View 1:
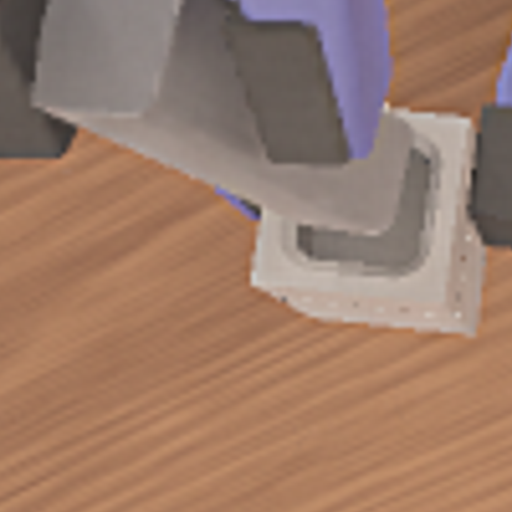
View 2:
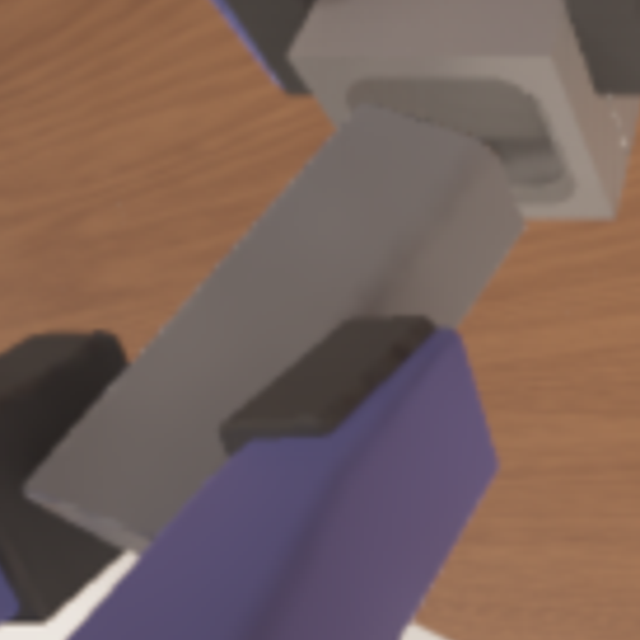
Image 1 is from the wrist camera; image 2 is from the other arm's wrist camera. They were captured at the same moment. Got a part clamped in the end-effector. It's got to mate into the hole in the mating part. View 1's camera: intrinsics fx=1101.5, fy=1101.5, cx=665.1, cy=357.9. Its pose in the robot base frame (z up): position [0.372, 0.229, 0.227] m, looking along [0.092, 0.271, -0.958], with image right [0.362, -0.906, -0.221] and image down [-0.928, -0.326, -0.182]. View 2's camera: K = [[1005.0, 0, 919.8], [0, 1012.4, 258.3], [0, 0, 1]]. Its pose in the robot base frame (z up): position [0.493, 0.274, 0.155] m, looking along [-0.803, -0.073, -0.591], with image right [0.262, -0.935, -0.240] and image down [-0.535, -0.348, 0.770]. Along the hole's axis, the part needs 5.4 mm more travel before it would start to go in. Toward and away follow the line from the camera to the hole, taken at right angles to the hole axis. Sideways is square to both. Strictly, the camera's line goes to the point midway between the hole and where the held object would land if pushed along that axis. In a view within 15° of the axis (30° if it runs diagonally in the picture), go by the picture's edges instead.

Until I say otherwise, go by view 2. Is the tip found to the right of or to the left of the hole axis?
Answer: left
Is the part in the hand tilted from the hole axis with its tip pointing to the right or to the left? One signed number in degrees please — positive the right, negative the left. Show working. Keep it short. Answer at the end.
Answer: Tip at [446, 168]
30 mm back along its center line: [268, 399]
If it were straight, that would be at [358, 412]
The difference has a component of 92.4 px to the left
At about 12.02 px/mm, that's 92.4 / 12.02 = 7.7 mm
Its rear end leans asin(7.7 / 30) = 15° that way, so its tip points to the right
Answer: 15
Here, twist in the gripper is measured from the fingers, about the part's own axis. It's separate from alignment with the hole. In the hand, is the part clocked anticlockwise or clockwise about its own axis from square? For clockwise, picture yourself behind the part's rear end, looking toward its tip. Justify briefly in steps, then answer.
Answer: Across its tip, its midline runs from [378, 146] to [514, 190]
Square in the fingers, that would run from [384, 155] to [510, 181]
So it's rolled about 10° clockwise
Answer: clockwise
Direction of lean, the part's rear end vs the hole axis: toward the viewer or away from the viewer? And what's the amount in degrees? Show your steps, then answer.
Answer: If it were straight, the part would be seen about 54° from end-on
It's seen about 64° from end-on
Its rear end leans 64 - 54 = 10° away from the viewer, so its tip points toward the viewer
Answer: 10° away
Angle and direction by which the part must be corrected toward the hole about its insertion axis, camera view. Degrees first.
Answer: 5° counterclockwise
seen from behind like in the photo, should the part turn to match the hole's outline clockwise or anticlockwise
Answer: anticlockwise
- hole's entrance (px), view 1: [360, 199]
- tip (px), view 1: [352, 172]
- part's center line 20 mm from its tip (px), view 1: [261, 121]
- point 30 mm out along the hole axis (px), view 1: [294, 129]
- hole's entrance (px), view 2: [467, 146]
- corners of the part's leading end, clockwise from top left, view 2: [350, 94], [494, 140], [532, 234], [404, 192]
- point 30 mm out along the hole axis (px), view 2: [387, 373]
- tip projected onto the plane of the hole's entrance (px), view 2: [459, 132]
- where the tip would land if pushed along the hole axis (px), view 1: [362, 183]
